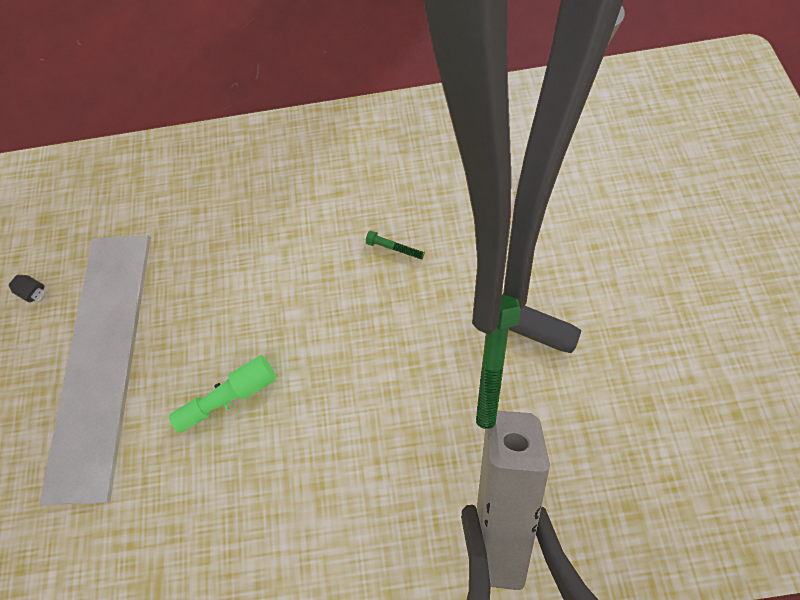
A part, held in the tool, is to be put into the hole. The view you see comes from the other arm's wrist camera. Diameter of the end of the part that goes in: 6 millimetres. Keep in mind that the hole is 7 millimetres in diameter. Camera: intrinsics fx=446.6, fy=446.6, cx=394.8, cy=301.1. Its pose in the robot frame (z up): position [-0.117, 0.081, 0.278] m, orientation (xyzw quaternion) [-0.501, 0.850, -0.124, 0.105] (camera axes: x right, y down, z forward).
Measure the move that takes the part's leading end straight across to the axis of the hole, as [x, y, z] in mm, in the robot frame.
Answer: [-7.6, -4.8, 3.9]
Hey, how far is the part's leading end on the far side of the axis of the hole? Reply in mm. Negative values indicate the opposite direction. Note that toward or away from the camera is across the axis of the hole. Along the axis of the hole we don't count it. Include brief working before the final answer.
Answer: Tip at (485, 422), hole at (515, 440)
Gap along the axis ≈ 1.2 mm
Pushed straight in, it lands at (485, 425)
Its miss has a component of 9.0 px away from the camera
Scale that way ≈ 2.43 px/mm
Offset = 9.0 / 2.43 = 3.7 mm
Answer: 3.7
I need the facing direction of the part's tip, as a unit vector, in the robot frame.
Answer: [-0.60, 0.37, -0.71]
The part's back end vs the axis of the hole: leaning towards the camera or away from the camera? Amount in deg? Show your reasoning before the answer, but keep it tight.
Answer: Tip at (485, 422)
30 mm back along its center line: (496, 335)
If it were straight, that would be at (494, 336)
The difference has a component of 1.2 px away from the camera
At about 1.99 px/mm, that's 1.2 / 1.99 = 0.6 mm
Its back end leans asin(0.6 / 30) = 1° that way, so its tip points towards the camera
Answer: 1° away
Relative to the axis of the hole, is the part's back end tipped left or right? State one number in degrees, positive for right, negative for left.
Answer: 1
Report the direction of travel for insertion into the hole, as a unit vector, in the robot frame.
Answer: [-0.59, 0.35, -0.72]
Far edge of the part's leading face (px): (486, 416)
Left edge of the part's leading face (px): (475, 420)
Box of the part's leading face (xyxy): [475, 416, 495, 429]
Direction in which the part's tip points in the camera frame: [-0.01, 0.89, 0.45]
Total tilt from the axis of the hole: 1°
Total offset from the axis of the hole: 9.8 mm
